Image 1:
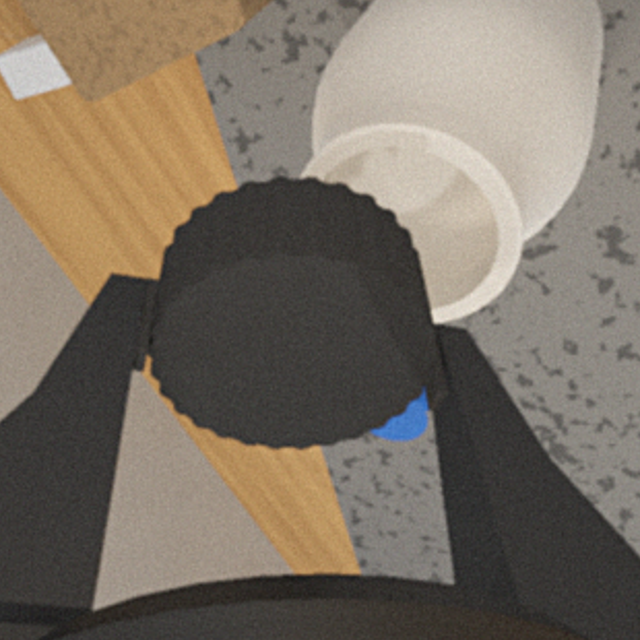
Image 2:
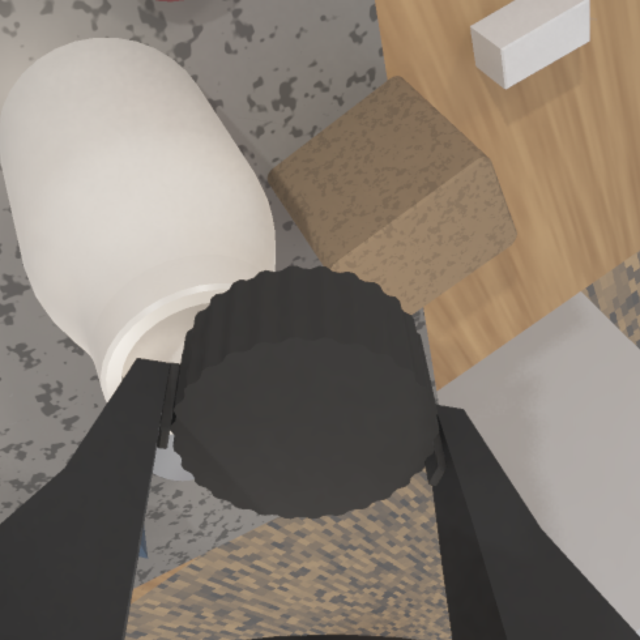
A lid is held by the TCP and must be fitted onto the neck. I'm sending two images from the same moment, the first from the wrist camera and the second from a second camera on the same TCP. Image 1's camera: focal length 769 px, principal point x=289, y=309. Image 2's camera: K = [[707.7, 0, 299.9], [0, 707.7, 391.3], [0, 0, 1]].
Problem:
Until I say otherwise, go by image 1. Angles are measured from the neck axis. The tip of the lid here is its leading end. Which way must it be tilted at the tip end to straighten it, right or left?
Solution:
right

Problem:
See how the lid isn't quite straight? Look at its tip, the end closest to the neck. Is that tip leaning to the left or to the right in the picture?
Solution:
Left

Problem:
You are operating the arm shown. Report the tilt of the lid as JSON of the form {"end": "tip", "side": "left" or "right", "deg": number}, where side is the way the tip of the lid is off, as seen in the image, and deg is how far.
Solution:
{"end": "tip", "side": "left", "deg": 21}

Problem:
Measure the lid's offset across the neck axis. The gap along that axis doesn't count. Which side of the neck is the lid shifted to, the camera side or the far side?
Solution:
The far side, 13 mm.

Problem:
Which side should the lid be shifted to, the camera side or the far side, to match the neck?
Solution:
The camera side, 13 mm.

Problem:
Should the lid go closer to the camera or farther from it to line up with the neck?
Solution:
Closer

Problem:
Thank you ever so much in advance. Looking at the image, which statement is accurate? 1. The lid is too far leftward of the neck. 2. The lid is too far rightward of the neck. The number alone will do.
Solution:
1
